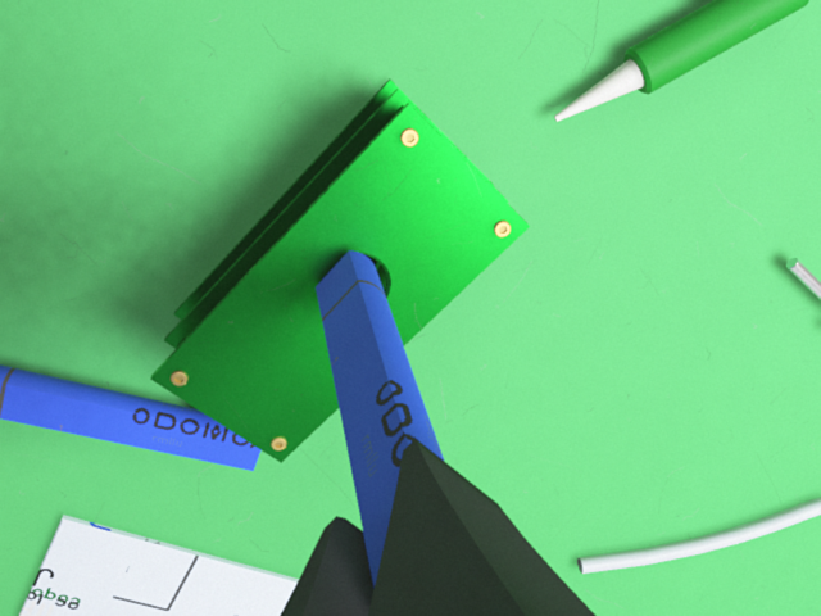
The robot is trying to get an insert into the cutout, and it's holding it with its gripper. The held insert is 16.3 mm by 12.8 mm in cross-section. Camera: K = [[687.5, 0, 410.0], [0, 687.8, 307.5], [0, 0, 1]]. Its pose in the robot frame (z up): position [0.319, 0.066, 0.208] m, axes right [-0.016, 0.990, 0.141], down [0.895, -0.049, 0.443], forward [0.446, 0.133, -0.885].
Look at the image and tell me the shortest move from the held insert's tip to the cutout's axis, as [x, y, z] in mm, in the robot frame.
[2.9, 2.8, 0.0]
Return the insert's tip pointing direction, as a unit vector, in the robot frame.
[-0.09, -0.07, -0.99]
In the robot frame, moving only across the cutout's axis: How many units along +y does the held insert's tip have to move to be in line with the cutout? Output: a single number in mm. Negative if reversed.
3
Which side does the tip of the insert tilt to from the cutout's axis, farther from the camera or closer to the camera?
Closer
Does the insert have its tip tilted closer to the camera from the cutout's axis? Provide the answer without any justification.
Yes
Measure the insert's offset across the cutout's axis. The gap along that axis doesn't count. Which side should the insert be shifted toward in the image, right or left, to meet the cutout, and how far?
Right, 2 mm
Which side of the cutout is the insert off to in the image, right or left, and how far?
Left, 2 mm
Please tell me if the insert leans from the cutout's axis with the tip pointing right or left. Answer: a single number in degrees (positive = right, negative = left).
-4
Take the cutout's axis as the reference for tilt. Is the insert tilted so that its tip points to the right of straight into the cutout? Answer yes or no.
no
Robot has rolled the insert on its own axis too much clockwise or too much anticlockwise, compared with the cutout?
anticlockwise
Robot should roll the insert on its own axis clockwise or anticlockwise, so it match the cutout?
clockwise
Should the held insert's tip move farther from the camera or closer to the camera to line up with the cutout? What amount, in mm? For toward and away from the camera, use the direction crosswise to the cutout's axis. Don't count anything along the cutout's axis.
3 mm farther
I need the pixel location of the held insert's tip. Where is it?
x=345, y=278
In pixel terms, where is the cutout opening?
x=356, y=284
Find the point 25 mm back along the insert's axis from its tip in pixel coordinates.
x=360, y=330
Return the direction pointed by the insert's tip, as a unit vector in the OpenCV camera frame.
[-0.21, -0.51, 0.83]
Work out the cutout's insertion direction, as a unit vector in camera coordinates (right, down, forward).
[-0.14, -0.44, 0.89]
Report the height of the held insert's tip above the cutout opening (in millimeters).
2
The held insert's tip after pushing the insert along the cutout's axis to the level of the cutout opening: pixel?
x=345, y=274
